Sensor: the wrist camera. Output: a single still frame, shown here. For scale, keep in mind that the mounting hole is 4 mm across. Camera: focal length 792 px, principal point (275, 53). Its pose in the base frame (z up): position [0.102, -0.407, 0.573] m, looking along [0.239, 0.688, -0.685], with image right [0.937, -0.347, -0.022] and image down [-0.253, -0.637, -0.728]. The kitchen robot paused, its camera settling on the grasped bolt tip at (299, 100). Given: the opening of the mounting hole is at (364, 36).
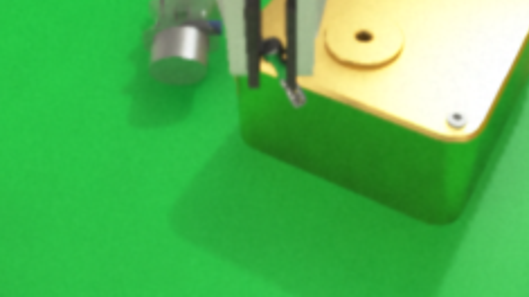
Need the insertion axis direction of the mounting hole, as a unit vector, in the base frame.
[0.00, 0.00, -1.00]

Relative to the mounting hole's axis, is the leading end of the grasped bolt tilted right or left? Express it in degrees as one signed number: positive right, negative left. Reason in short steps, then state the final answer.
Leading end at (299, 100)
10 mm back along its center line: (282, 69)
If it were straight, that would be at (299, 64)
The difference has a component of 16.8 px left
At about 5.26 px/mm, that's 16.8 / 5.26 = 3.2 mm
Its rear end leans asin(3.2 / 10) = 19° that way, so its leading end points right
Answer: 19

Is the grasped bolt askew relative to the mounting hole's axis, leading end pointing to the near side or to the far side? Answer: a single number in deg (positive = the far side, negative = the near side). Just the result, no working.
6

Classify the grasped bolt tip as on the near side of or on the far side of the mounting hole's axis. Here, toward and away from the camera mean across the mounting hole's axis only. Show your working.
Leading end at (299, 100), mounting hole at (364, 36)
Gap along the axis ≈ 9.7 mm
Pushed straight in, it lands at (299, 133)
Its miss has a component of 99.2 px to the near side
Scale that way ≈ 3.22 px/mm
Offset = 99.2 / 3.22 = 30.8 mm
Answer: Near side
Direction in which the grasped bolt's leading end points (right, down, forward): [0.35, 0.64, 0.69]
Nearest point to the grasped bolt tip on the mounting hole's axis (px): (366, 4)
